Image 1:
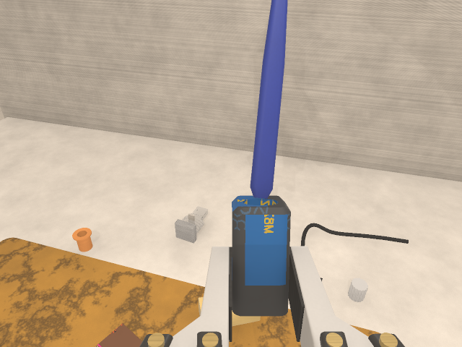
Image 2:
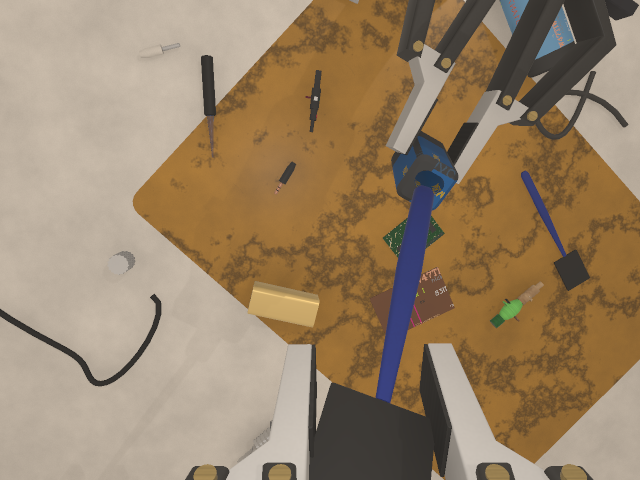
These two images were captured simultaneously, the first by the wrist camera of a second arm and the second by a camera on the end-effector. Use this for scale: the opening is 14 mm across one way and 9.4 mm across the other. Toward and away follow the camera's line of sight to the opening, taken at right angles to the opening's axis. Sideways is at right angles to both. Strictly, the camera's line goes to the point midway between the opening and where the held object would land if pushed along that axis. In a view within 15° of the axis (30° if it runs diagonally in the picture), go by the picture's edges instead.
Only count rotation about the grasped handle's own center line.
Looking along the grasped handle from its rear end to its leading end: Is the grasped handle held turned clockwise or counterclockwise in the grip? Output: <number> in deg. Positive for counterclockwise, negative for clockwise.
-13
